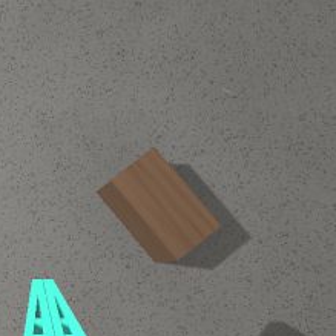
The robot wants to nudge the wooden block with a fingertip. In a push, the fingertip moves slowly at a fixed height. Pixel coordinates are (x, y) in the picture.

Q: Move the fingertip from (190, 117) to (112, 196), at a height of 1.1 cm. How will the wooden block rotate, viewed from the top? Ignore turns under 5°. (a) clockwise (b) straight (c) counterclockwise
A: c
